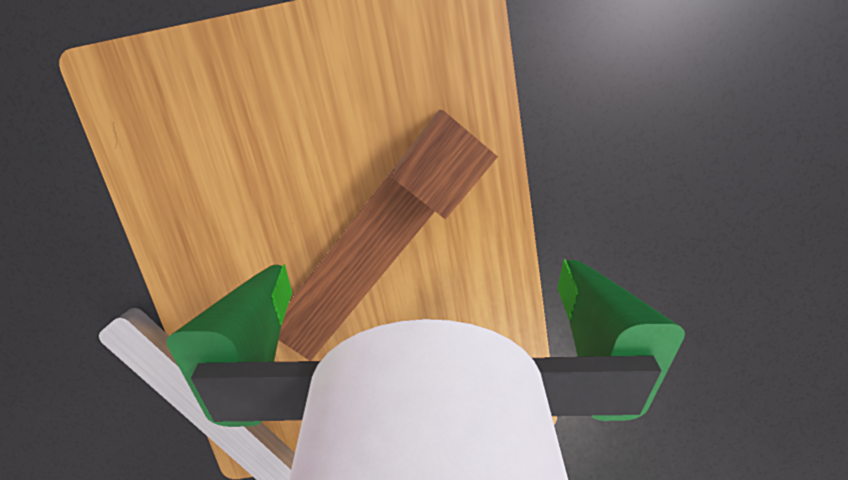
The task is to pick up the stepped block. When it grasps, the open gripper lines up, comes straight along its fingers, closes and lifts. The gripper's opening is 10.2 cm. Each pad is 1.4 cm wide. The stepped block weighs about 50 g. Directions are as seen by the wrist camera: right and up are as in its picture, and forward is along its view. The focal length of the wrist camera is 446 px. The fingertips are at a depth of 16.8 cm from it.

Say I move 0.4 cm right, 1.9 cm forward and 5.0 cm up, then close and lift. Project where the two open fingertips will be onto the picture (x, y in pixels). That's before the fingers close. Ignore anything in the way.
(313, 155) and (556, 151)

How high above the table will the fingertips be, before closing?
3.6 cm

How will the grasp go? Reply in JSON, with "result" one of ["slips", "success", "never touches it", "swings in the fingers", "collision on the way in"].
{"result": "success"}

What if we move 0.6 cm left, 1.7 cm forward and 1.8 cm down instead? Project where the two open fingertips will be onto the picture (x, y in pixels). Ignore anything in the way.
(286, 317) and (532, 313)

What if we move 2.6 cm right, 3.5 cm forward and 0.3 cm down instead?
(369, 279) and (593, 275)

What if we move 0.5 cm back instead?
(285, 279) and (564, 274)

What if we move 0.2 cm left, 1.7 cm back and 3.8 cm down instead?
(268, 393) and (569, 388)

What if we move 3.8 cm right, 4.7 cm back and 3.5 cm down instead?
(377, 421) and (755, 415)

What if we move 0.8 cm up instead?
(288, 257) and (560, 252)

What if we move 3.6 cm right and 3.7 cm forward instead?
(391, 271) and (613, 267)

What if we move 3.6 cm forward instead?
(312, 271) and (536, 267)
